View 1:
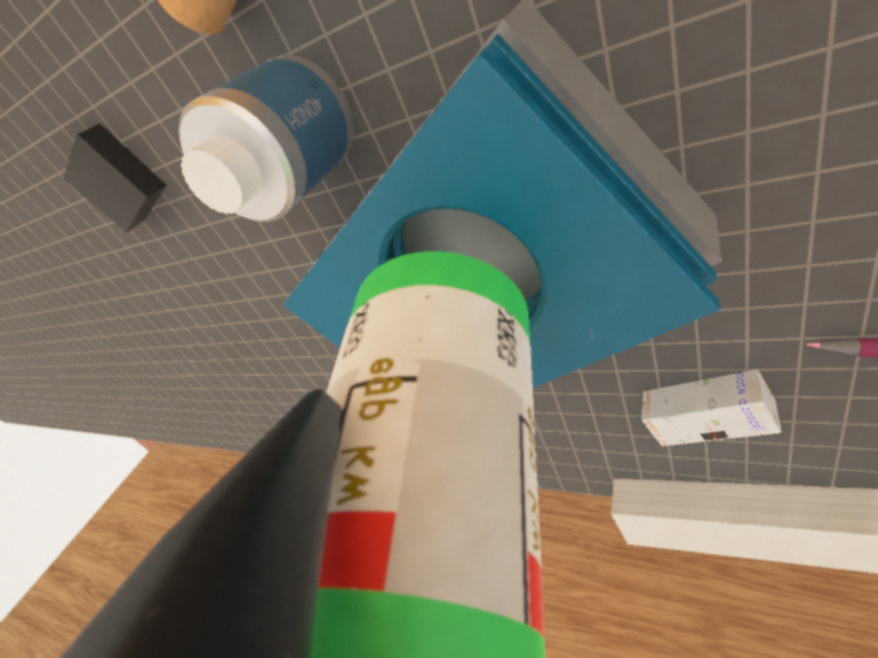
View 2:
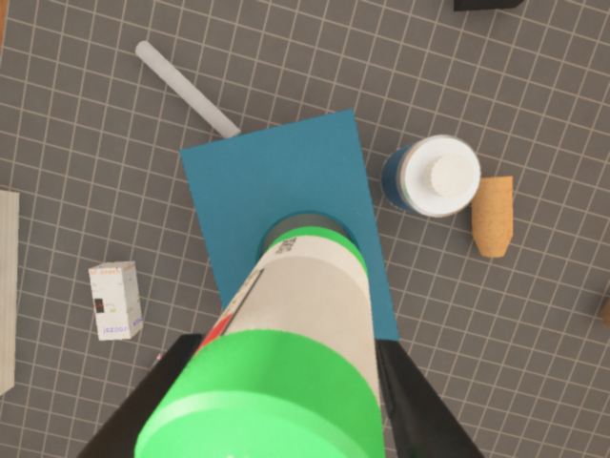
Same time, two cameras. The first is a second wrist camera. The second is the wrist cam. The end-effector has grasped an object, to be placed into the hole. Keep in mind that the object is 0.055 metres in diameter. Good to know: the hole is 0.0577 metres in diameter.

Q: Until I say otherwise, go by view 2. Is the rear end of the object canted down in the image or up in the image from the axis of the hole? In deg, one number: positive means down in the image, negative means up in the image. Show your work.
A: Leading end at [313, 275]
50 mm back along its center line: [298, 334]
If it were straight, that would be at [321, 314]
The difference has a component of 21.7 px down in the image
At about 2.57 px/mm, that's 21.7 / 2.57 = 8.4 mm
Its rear end leans asin(8.4 / 50) = 10° that way, so its leading end points up in the image
Final answer: 10

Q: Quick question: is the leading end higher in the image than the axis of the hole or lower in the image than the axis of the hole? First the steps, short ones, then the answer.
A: Leading end at [313, 275], hole at [308, 263]
Gap along the axis ≈ 19.3 mm
Pushed straight in, it lands at [311, 266]
Its miss has a component of 3.2 px down in the image
Scale that way ≈ 1.68 px/mm
Offset = 3.2 / 1.68 = 1.9 mm
Final answer: lower

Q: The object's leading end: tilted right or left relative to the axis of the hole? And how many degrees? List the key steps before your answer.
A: Leading end at [313, 275]
50 mm back along its center line: [298, 334]
If it were straight, that would be at [321, 314]
The difference has a component of 22.9 px left
At about 2.7 px/mm, that's 22.9 / 2.7 = 8.5 mm
Its rear end leans asin(8.5 / 50) = 10° that way, so its leading end points right
Final answer: right, 10 degrees
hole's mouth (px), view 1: [458, 284]
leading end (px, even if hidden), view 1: [441, 315]
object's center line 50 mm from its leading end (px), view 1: [423, 458]
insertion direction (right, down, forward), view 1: [0.34, -0.68, 0.65]
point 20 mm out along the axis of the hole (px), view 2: [310, 272]
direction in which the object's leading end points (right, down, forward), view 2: [0.16, -0.30, 0.94]
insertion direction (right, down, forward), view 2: [-0.01, -0.14, 0.99]
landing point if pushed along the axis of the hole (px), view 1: [459, 279]

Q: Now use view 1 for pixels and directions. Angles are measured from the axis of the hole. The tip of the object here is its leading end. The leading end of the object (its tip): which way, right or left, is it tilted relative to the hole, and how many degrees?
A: Left, 14°

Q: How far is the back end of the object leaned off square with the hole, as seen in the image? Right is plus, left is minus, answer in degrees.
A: 14°
